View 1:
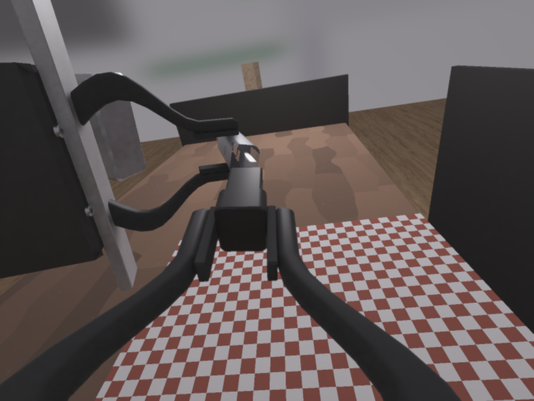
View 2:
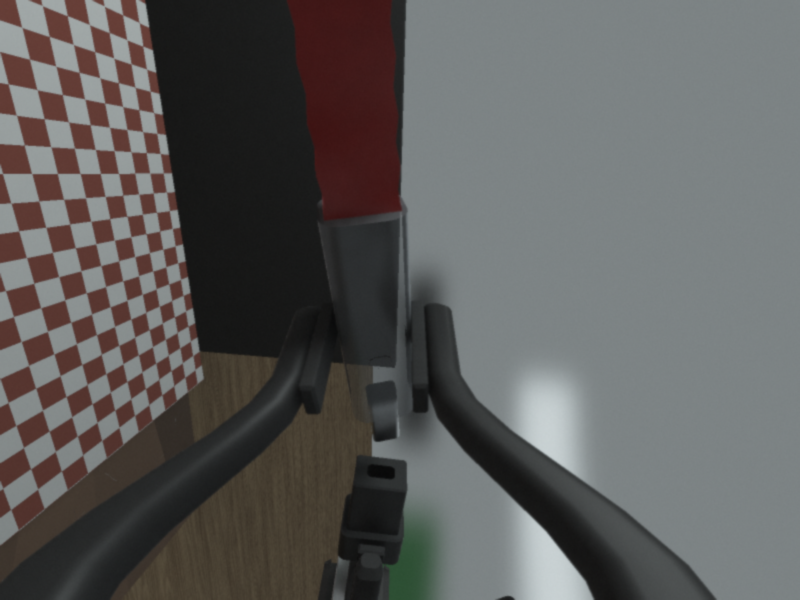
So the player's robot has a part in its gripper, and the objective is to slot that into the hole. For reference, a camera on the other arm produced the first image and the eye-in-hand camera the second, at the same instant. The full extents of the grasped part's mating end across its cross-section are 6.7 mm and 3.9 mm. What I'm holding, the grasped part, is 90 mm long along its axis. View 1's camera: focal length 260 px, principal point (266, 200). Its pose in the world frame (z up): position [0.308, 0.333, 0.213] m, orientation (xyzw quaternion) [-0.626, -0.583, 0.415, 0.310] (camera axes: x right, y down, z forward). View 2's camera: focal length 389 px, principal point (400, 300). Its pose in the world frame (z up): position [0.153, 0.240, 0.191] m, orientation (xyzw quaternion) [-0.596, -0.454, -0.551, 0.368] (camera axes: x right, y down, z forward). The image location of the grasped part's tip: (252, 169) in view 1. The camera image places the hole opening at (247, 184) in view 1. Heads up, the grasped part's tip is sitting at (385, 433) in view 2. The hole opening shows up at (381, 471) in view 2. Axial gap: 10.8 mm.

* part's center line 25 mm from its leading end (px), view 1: (239, 154)
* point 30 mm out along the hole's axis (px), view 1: (251, 147)
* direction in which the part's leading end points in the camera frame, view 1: [0.28, 0.39, -0.88]
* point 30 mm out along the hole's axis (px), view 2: (399, 369)
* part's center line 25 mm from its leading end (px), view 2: (378, 363)
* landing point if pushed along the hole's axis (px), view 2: (379, 468)
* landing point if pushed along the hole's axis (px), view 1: (251, 185)

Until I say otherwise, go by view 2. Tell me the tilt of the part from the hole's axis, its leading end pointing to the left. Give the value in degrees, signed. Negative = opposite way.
-9

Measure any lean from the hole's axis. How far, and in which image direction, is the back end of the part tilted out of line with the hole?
9° to the left

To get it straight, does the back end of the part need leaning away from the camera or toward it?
Away from the camera

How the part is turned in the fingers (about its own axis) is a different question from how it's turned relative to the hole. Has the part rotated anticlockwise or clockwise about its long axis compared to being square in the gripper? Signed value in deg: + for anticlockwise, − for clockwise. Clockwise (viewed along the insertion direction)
12

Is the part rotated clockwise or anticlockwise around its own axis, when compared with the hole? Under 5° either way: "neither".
anticlockwise

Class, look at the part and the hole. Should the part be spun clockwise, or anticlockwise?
clockwise
